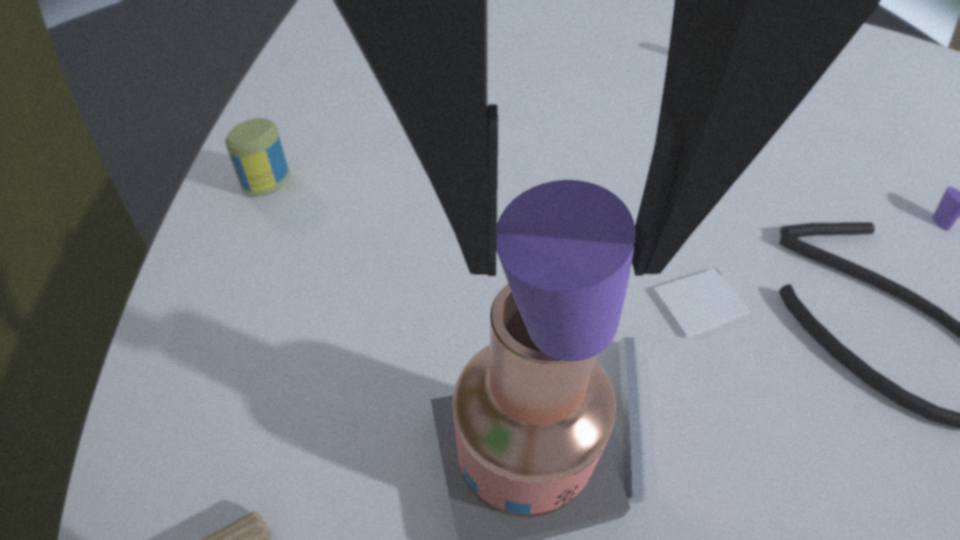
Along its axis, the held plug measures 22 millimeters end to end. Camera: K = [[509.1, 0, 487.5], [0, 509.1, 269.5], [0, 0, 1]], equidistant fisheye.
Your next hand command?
Tilt the held plug's top 8 degrees right and 11 degrees away from the camera, pivoting on its leading end. Move the held plug 4.1 mm left and 6.4 mm away from the camera. Then push it straight in.
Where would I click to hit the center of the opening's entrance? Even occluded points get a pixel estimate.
(548, 314)
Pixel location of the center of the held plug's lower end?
(572, 319)
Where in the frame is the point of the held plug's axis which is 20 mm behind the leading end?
(565, 241)
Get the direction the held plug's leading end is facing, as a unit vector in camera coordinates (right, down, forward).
[0.18, 0.56, 0.81]
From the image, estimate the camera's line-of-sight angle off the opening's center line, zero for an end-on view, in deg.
39 degrees
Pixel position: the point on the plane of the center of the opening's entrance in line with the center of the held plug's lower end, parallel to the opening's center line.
(566, 347)
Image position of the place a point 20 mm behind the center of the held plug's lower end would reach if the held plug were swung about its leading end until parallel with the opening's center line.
(591, 222)
